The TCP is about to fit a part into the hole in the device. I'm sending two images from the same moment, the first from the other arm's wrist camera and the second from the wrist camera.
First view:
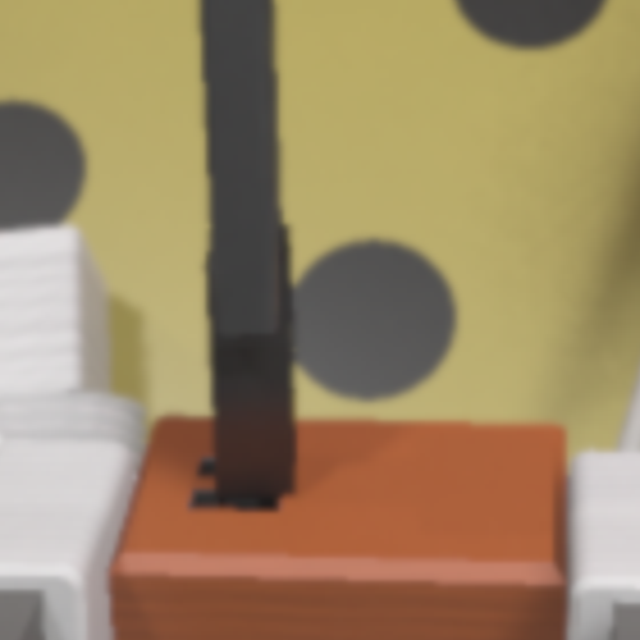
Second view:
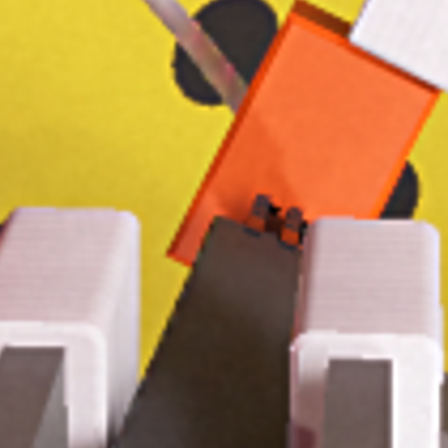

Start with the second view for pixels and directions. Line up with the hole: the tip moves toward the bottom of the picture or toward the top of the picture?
down
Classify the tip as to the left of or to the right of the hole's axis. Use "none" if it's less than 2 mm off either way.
none
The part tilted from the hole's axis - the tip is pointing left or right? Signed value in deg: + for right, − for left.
0
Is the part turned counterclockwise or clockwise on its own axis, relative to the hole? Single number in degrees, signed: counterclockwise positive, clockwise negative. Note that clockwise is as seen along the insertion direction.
5
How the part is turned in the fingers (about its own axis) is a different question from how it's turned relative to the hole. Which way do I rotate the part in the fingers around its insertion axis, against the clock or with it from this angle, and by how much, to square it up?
Against the clock, 20°
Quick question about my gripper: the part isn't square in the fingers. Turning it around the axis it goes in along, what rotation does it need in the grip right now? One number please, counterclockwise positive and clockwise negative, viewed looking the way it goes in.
20°
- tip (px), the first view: (257, 476)
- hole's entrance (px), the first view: (239, 484)
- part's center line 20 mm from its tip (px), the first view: (246, 192)
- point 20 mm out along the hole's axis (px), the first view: (226, 199)
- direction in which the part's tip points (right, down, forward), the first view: [-0.01, 0.91, 0.41]
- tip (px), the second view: (272, 223)
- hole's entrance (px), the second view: (273, 235)
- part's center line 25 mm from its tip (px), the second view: (254, 282)
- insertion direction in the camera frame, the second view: [0.01, -0.04, 1.00]
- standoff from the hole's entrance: 0 mm
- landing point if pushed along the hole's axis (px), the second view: (272, 223)
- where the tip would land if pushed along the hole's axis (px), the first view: (257, 478)
